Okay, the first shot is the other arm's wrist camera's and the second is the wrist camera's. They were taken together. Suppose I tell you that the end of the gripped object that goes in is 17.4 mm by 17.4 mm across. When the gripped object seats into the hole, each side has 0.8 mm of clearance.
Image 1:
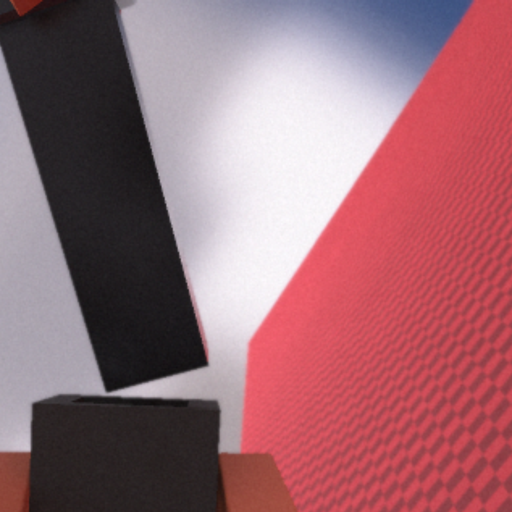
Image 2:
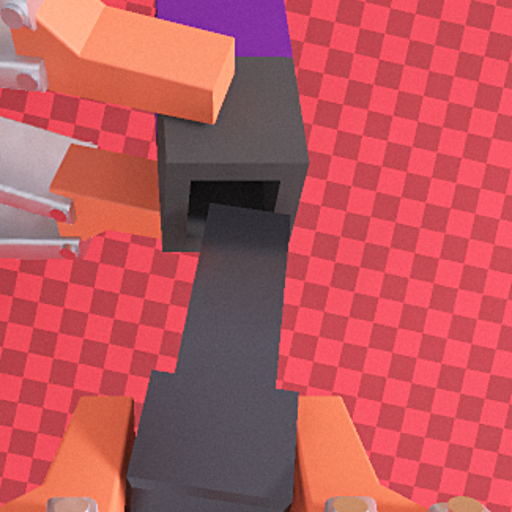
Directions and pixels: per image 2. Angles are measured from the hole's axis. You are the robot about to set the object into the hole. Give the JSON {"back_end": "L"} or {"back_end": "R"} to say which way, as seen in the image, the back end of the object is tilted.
{"back_end": "L"}

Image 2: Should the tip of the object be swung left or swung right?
It should be swung left.

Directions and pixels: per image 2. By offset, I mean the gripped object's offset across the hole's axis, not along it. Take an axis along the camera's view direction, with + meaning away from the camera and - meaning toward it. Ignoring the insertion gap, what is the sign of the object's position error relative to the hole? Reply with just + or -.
+

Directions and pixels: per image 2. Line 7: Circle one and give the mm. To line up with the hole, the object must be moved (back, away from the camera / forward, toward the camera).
Forward, toward the camera, 4.6 mm

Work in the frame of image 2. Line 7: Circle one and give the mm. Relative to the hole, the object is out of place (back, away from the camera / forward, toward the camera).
Back, away from the camera, 4.6 mm

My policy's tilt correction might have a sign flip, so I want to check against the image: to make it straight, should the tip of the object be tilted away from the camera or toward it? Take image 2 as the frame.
The tip should be tilted toward the camera.

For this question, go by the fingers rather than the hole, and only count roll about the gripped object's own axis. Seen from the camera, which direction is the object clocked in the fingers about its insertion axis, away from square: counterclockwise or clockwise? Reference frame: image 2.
clockwise

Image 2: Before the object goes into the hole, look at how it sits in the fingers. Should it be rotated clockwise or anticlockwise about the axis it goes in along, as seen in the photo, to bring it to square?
It should be rotated anticlockwise.

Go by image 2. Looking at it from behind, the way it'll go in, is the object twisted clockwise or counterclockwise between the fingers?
clockwise

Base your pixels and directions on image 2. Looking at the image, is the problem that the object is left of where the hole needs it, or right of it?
It's right of it.

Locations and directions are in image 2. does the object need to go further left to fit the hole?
yes

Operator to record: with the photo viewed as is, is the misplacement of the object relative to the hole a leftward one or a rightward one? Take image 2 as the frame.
Rightward
